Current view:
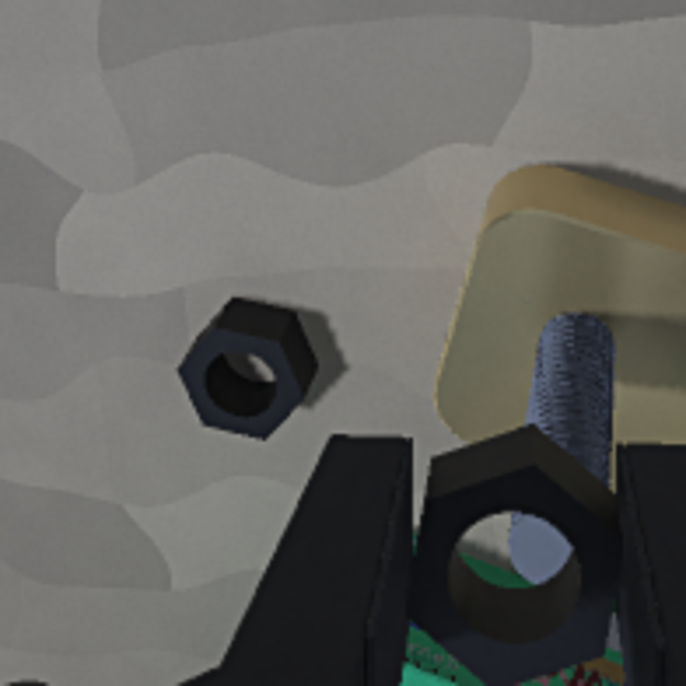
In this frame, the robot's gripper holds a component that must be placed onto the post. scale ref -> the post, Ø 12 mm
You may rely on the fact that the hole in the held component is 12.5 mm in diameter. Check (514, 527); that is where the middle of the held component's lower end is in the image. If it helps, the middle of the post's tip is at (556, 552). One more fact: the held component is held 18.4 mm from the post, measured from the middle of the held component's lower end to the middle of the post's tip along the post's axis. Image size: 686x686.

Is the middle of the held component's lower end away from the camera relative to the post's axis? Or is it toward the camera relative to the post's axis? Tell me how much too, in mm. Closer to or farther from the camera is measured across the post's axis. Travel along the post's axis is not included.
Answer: Toward, 17.6 mm
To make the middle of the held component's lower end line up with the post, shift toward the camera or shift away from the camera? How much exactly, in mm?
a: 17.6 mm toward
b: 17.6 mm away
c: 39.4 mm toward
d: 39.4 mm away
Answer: b
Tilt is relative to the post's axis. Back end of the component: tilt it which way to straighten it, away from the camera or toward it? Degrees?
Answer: Away from the camera, 14.6°
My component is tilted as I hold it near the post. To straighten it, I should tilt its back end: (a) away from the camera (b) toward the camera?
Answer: a
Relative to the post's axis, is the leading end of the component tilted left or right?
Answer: Left
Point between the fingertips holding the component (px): (514, 524)
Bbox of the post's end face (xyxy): [508, 510, 604, 592]
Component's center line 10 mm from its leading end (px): (514, 577)
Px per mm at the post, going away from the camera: 7.0
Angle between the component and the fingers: 0.2°
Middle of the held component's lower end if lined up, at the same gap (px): (543, 675)
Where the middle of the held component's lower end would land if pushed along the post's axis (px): (530, 418)
